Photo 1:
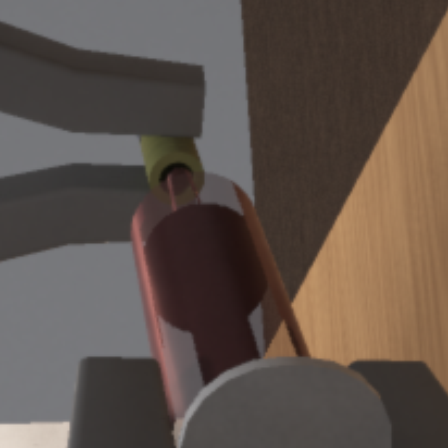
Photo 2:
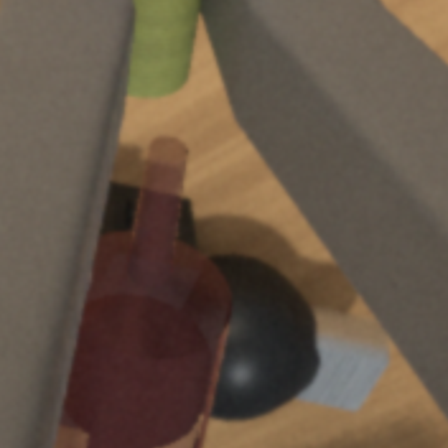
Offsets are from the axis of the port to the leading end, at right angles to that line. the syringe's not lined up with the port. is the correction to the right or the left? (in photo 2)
to the left

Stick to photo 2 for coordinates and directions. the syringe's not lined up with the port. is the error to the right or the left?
to the right

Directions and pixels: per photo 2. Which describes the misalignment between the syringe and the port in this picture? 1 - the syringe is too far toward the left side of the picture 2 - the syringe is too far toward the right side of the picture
2
